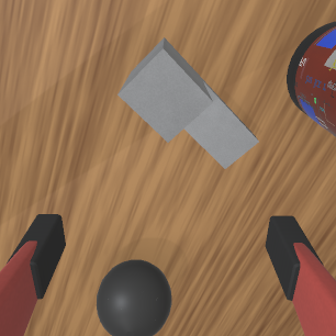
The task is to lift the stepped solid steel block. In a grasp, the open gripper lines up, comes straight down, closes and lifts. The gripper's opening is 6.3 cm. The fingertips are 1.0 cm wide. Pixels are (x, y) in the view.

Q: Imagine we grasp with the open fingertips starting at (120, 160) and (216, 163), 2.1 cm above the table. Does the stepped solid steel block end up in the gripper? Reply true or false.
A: false
